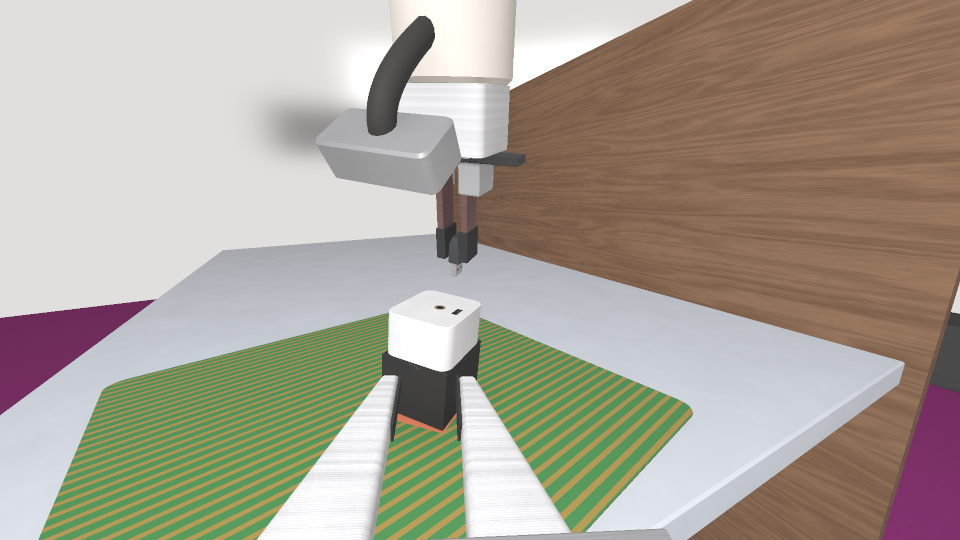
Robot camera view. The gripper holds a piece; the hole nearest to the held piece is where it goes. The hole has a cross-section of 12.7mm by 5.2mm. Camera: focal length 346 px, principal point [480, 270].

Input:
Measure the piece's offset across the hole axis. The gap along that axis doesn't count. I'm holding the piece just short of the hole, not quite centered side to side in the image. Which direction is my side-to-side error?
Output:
Leftward.

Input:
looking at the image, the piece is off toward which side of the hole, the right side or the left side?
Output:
the left side

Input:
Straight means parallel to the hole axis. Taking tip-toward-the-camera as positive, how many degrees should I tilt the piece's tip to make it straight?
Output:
12 degrees

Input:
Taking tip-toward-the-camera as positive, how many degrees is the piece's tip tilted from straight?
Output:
-12 degrees
